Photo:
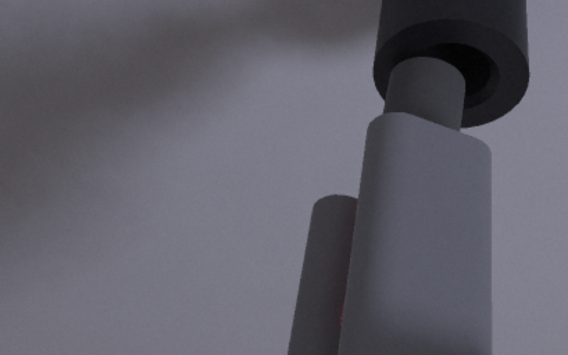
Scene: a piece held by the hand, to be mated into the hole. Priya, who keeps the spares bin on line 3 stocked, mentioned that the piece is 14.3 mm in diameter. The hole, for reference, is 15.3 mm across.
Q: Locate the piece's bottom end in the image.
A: [427, 81]
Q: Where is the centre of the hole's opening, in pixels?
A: [451, 77]
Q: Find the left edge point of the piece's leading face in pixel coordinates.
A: [390, 77]
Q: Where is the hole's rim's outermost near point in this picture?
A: [453, 49]
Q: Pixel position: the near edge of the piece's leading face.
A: [428, 55]
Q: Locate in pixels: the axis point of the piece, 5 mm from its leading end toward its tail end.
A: [424, 101]
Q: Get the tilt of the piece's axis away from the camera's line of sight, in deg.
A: 49.3°
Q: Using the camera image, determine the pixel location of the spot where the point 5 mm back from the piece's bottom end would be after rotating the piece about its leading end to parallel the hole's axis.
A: [426, 101]
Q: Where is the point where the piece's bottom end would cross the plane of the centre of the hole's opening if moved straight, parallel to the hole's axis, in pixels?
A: [428, 71]
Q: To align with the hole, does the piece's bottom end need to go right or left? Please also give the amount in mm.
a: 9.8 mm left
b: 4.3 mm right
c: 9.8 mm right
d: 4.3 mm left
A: b
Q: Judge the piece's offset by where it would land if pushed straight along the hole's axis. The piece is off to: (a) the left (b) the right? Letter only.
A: a
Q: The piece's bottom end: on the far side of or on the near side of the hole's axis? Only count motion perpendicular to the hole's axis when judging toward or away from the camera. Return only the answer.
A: Near side
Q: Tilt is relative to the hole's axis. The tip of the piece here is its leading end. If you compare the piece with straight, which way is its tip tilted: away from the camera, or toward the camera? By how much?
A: Toward the camera, 2.9 degrees
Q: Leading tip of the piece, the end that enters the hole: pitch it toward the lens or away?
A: Away
